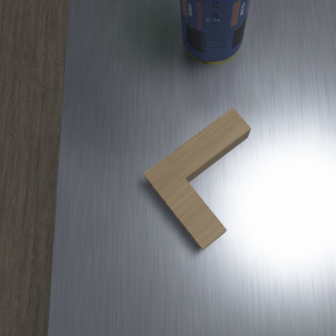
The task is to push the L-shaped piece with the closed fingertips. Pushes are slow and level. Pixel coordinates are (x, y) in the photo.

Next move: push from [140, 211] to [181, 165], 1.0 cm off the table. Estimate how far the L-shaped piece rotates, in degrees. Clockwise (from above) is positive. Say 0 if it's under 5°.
27
